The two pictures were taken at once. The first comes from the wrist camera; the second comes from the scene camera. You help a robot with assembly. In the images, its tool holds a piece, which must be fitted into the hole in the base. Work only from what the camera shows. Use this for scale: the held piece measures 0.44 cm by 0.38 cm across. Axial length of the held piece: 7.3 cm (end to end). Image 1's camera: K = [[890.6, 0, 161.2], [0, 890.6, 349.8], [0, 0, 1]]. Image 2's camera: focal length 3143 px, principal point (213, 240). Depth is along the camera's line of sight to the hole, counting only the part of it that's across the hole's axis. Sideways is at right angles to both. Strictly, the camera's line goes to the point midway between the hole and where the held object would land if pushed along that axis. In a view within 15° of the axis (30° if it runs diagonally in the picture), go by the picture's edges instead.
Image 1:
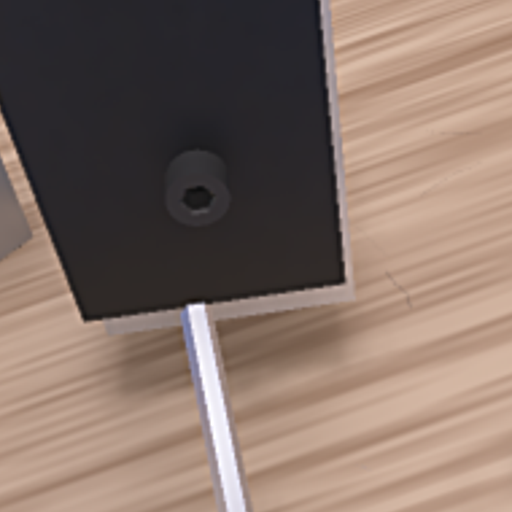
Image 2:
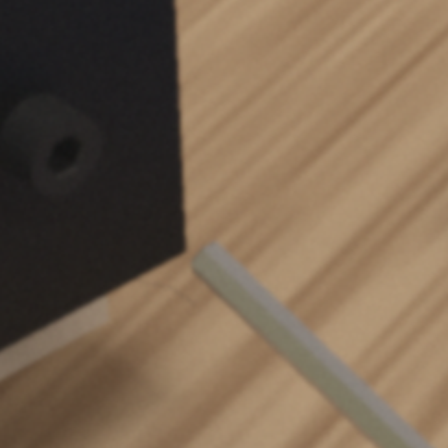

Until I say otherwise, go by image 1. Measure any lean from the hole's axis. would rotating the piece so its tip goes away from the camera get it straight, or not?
yes
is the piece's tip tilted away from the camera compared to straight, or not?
no
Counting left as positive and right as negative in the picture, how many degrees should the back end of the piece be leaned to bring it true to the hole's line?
9°
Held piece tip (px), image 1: (195, 309)
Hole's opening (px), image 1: (197, 200)
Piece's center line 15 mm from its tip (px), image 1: (215, 410)
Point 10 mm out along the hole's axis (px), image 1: (198, 240)
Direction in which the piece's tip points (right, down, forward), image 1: [-0.16, -0.90, 0.40]
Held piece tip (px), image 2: (202, 255)
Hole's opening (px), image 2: (66, 156)
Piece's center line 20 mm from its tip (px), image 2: (331, 378)
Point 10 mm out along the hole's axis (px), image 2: (122, 194)
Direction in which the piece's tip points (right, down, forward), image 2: [-0.69, -0.66, 0.30]
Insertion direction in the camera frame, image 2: [-0.65, -0.44, 0.62]
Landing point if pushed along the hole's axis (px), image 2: (62, 160)
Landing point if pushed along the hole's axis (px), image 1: (194, 202)
